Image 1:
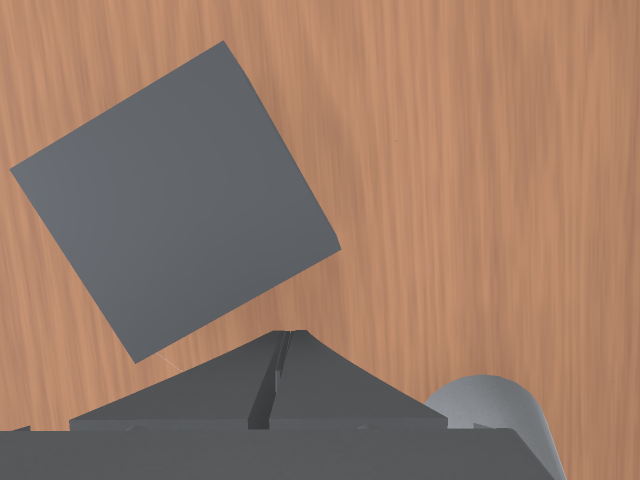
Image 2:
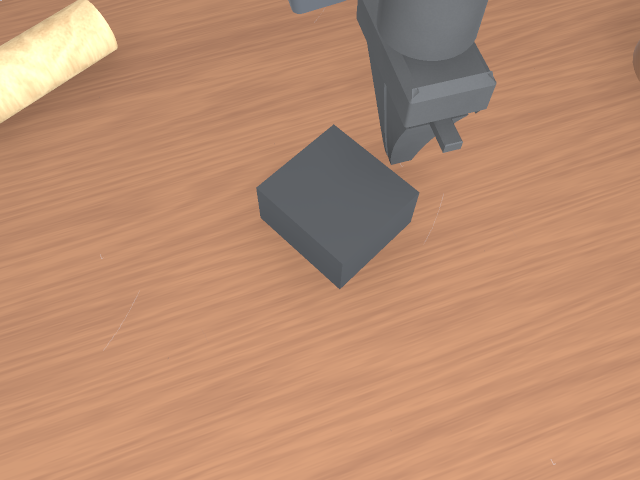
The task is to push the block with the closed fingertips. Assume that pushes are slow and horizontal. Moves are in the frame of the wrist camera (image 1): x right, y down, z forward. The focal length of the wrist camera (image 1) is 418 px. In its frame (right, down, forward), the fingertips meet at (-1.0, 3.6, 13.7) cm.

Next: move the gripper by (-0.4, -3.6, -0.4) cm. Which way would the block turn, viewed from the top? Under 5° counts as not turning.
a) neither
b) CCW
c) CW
b

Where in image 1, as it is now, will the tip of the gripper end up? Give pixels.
(276, 238)

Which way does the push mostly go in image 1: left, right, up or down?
up

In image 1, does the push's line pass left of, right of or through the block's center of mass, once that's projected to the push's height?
Right of it

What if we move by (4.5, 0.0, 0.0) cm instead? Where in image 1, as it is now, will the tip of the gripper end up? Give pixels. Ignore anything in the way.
(426, 348)

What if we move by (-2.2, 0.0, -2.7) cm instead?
(197, 375)

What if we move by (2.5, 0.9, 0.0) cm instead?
(366, 375)
